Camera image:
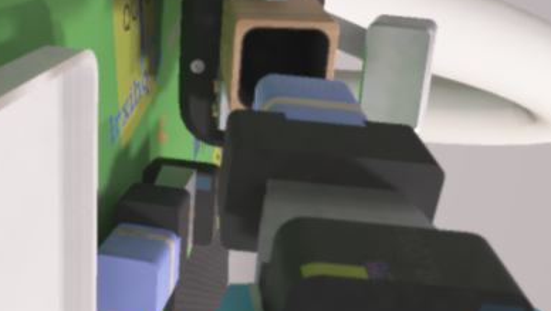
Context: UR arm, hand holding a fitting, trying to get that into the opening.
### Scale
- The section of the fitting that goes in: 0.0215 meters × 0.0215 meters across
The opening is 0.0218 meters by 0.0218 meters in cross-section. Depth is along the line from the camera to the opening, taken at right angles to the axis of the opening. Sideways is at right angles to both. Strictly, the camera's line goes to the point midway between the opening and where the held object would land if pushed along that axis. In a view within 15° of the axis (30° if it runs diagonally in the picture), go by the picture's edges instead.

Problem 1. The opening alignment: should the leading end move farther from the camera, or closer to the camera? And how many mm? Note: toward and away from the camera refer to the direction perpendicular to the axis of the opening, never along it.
closer, 3.8 mm
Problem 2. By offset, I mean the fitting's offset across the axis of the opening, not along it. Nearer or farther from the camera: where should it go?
nearer
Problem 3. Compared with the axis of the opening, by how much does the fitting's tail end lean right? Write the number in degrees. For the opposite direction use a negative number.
-1.5
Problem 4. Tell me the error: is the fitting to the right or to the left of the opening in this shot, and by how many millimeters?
To the left, 1.6 millimeters
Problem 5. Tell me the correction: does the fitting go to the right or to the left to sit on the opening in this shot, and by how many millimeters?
To the right, 1.6 millimeters
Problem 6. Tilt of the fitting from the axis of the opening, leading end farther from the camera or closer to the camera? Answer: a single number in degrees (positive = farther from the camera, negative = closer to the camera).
-1.3
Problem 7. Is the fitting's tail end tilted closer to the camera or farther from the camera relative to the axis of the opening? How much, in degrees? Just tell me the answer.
farther, 1.3 deg
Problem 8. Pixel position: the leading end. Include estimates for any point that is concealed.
(297, 119)
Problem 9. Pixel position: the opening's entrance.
(283, 69)
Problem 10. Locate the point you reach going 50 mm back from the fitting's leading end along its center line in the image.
(341, 241)
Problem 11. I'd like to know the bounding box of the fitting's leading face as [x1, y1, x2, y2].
[247, 73, 350, 162]
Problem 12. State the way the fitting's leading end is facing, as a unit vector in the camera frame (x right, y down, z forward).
[0.03, -0.38, 0.92]
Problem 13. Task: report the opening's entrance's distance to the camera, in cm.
18.7 cm
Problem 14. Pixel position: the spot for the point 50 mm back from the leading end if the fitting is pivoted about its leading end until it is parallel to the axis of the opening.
(346, 233)
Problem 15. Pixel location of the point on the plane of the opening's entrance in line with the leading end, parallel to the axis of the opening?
(282, 85)
